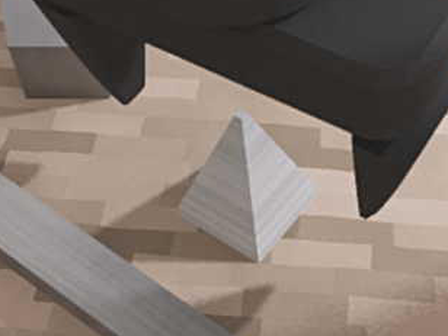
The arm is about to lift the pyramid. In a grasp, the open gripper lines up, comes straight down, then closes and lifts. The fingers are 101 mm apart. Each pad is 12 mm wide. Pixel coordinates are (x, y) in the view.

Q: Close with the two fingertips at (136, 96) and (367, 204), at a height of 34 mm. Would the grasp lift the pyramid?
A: Yes.
